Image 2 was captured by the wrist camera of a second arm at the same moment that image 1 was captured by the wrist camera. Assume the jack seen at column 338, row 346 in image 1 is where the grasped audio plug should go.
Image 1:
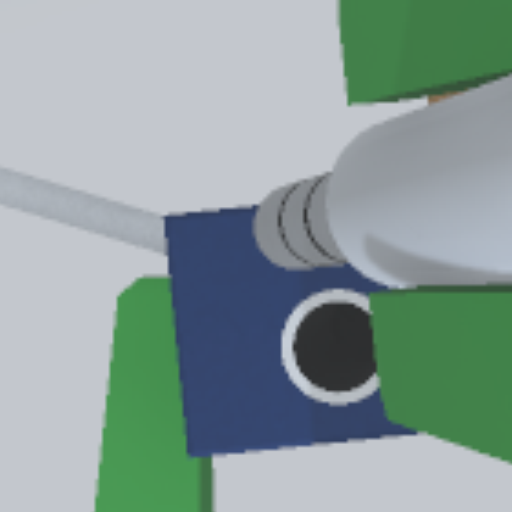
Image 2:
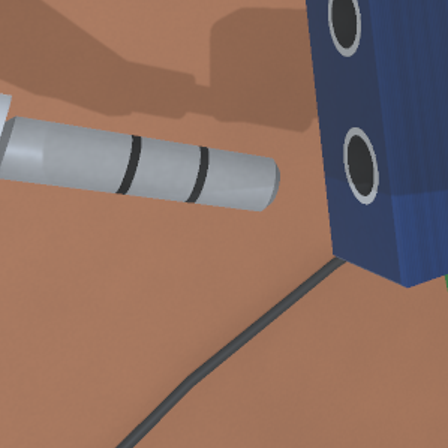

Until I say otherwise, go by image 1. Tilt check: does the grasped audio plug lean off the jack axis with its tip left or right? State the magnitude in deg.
20 deg left
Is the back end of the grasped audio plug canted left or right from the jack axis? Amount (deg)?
20 deg right
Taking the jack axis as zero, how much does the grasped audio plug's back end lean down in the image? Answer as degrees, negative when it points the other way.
-3
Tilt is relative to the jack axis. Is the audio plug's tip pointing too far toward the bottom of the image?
Yes
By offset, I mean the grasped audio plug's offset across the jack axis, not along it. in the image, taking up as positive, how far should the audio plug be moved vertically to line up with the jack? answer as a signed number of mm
-9.4 mm
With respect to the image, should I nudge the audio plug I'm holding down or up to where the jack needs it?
down
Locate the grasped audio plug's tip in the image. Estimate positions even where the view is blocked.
(293,227)
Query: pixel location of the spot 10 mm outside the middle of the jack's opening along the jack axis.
(325,356)
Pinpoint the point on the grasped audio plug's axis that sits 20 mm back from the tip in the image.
(364,212)
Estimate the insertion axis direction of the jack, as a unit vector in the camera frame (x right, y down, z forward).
[0.02, 0.04, 1.00]
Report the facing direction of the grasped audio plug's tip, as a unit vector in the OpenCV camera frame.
[-0.32, 0.09, 0.94]
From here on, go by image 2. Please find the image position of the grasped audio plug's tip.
(272,185)
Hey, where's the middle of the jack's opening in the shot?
(360,165)
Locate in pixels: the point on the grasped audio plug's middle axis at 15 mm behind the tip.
(145,167)
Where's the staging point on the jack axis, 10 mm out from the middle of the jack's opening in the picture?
(278,184)
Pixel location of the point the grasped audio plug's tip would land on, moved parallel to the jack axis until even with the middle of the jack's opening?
(328,172)
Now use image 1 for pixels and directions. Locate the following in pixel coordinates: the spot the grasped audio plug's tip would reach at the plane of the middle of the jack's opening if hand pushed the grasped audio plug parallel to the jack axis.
(304,226)
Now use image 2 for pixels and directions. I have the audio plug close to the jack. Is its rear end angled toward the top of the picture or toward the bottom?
Top
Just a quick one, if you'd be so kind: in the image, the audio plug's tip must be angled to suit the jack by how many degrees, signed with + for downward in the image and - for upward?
-20°
